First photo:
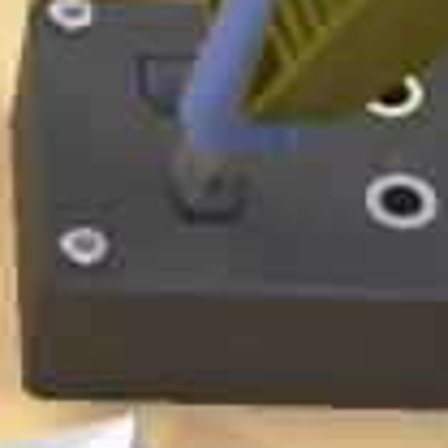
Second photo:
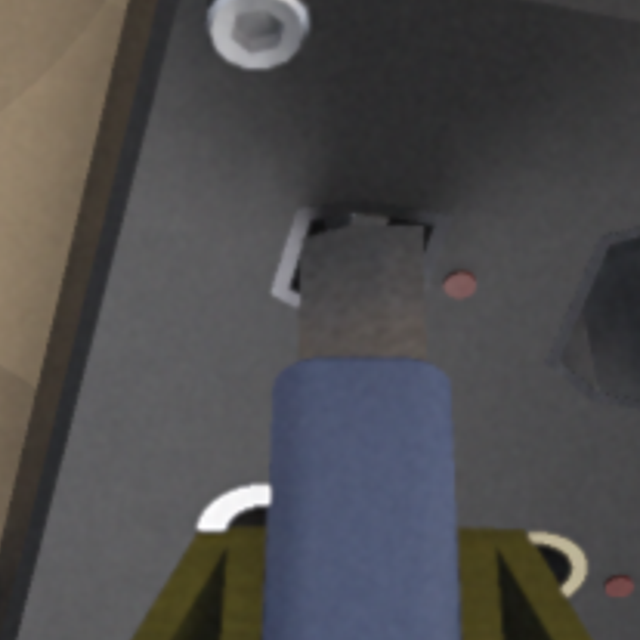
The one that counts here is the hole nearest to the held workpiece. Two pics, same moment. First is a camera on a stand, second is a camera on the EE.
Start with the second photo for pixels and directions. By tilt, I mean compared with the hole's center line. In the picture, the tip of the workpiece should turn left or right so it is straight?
left
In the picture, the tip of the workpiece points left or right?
right
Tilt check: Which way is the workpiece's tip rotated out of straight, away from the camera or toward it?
The tip is rotated 10° toward the camera.
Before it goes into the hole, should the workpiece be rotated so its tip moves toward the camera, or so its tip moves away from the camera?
It should be rotated so its tip moves away from the camera.
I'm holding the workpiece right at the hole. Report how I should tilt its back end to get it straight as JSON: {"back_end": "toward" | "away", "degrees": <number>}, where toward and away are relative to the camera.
{"back_end": "toward", "degrees": 10}
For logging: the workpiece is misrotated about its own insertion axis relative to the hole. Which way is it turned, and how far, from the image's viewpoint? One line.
counterclockwise 15 degrees
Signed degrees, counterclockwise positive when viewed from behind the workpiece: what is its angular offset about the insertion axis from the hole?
+15
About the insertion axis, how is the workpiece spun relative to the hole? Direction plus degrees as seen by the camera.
CCW 15°
